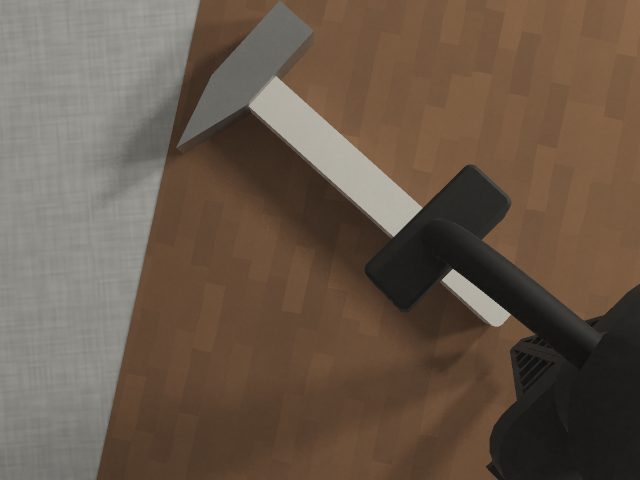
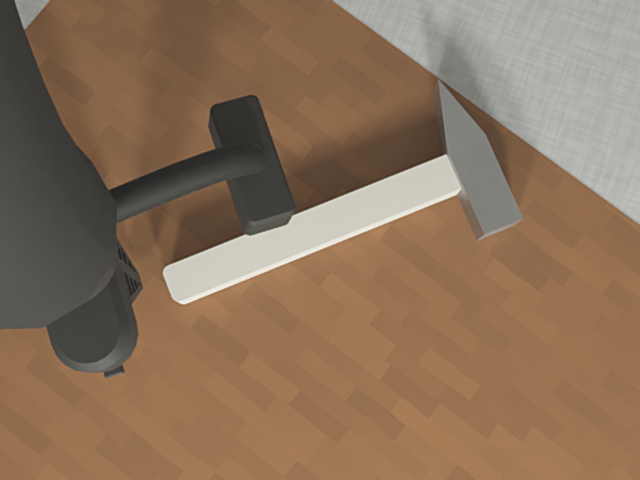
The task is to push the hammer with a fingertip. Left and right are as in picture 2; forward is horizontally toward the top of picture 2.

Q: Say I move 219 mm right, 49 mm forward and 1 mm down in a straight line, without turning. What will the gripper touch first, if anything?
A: The hammer
